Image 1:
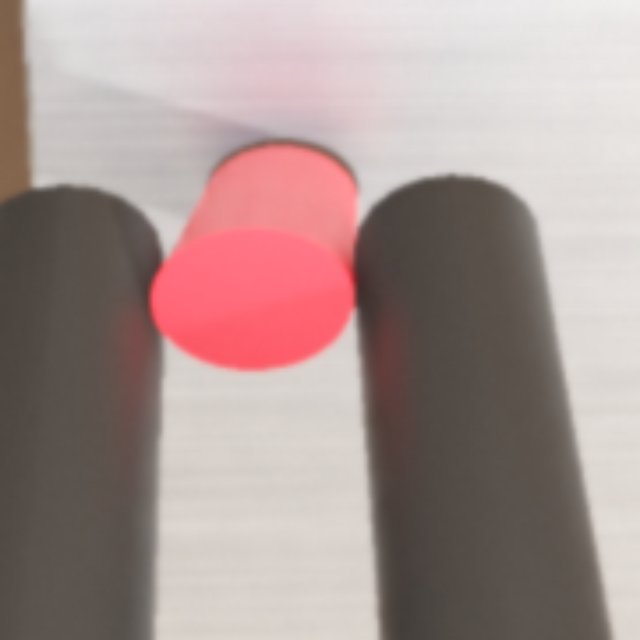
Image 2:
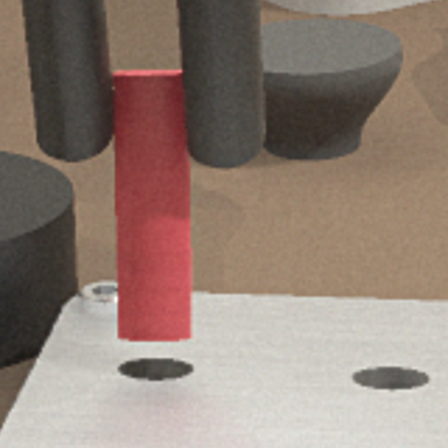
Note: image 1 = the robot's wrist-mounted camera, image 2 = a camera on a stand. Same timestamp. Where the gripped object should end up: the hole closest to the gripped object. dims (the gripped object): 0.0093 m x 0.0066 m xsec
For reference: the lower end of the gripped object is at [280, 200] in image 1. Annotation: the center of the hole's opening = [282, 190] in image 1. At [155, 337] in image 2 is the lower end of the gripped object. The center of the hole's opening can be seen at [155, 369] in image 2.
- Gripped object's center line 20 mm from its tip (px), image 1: [265, 254]
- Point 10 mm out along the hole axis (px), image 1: [281, 251]
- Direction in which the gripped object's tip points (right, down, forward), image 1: [-0.01, -0.06, 1.00]
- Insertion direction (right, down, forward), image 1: [-0.04, -0.28, 0.96]
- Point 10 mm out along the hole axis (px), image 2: [153, 294]
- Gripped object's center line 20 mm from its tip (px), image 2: [152, 176]
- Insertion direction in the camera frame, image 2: [0.07, 0.90, 0.43]
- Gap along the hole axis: 3.9 mm
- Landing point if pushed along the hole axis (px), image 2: [156, 366]
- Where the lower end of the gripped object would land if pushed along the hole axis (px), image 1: [281, 178]

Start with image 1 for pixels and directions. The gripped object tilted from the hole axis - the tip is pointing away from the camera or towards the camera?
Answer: Away

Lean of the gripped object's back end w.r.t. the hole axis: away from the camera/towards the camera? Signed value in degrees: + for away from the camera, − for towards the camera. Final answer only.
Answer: -13

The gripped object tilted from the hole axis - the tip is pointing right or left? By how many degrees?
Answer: 2 deg right

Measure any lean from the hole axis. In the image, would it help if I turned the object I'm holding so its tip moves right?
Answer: No

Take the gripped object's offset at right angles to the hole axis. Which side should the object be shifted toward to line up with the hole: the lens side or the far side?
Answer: the far side
